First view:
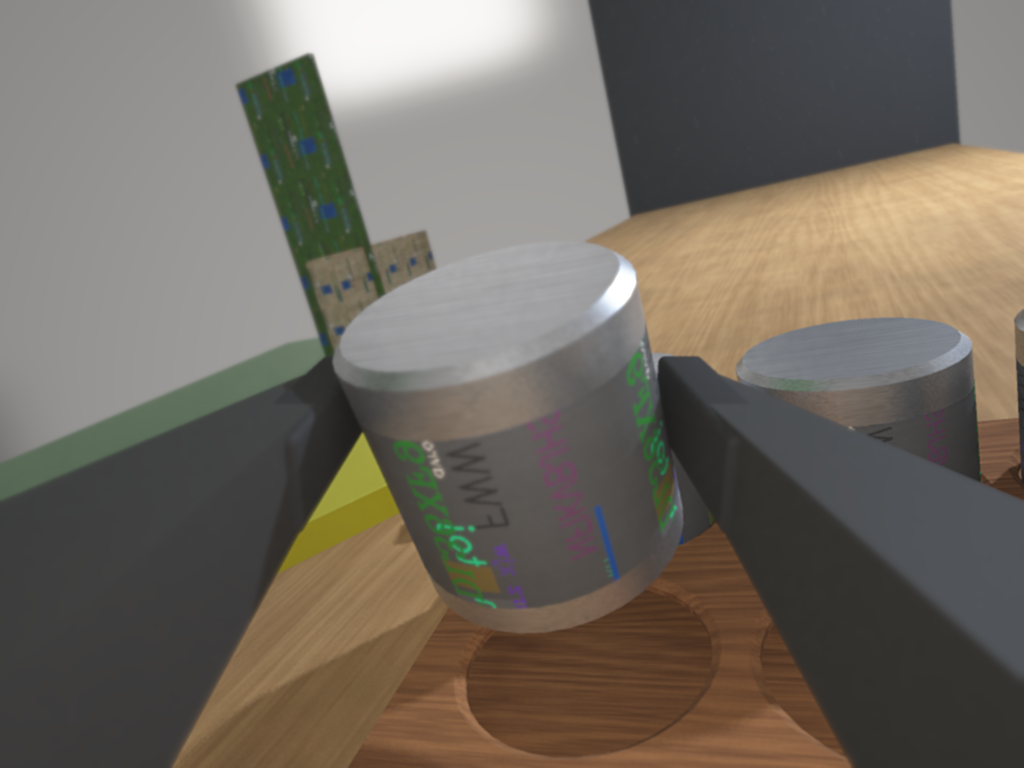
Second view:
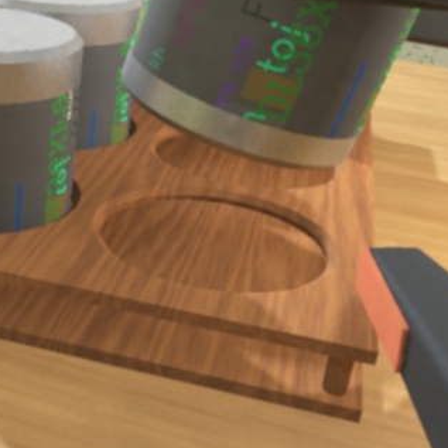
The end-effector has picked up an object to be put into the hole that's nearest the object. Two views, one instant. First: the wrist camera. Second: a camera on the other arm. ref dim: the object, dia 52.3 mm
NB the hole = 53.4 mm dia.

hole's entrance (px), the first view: (583, 648)
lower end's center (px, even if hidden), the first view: (554, 534)
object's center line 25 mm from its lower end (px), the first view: (522, 434)
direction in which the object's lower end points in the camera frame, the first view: [0.27, 0.85, 0.46]
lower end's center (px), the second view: (230, 118)
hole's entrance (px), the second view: (213, 233)
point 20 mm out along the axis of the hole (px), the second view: (226, 152)
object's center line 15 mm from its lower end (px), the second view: (257, 54)
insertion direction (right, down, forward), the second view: [-0.07, 0.89, 0.44]
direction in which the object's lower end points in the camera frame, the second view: [-0.29, 0.84, 0.45]
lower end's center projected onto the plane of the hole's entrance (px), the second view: (212, 232)
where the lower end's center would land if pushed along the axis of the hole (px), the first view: (583, 647)
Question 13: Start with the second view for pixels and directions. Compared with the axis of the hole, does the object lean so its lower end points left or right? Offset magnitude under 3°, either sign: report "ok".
left
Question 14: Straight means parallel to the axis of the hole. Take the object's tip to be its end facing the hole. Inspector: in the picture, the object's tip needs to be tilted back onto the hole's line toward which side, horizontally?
Right
